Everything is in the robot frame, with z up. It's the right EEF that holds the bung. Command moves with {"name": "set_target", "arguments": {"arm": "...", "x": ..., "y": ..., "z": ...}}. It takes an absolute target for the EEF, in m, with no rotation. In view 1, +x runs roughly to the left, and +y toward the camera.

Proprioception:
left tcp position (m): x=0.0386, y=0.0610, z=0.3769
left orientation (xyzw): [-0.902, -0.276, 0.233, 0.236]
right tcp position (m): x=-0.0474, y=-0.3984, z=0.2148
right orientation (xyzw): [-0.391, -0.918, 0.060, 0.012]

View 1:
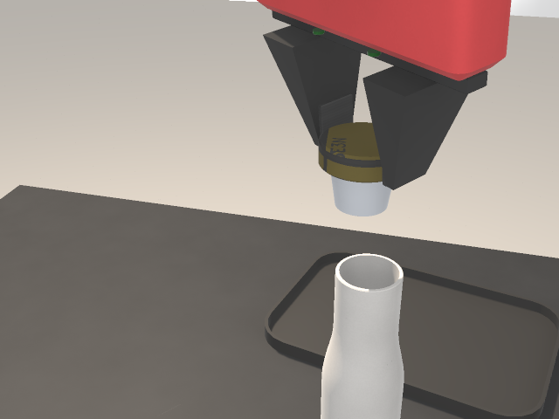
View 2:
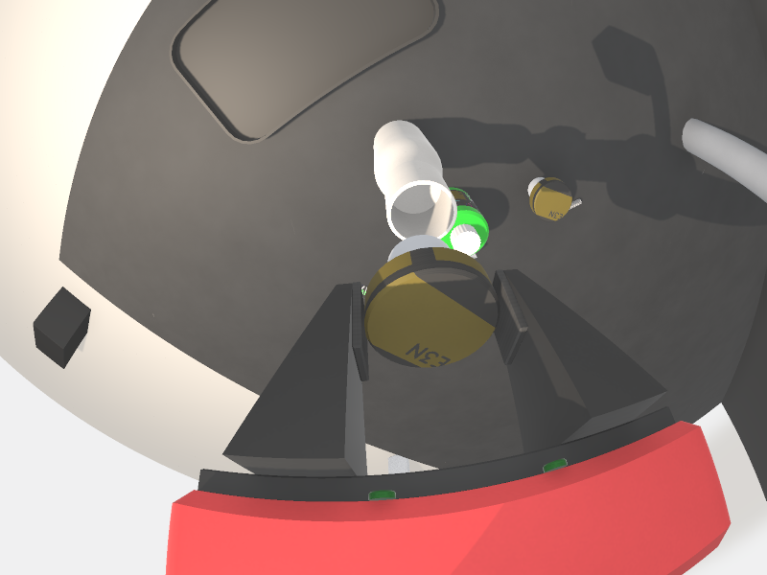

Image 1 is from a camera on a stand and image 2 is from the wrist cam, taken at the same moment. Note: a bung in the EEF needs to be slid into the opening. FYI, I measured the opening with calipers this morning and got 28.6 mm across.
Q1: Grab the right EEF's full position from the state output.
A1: x=-0.0474, y=-0.3984, z=0.2148
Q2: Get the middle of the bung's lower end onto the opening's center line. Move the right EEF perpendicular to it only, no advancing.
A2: {"name": "set_target", "arguments": {"arm": "right", "x": -0.0530, "y": -0.3963, "z": 0.2148}}
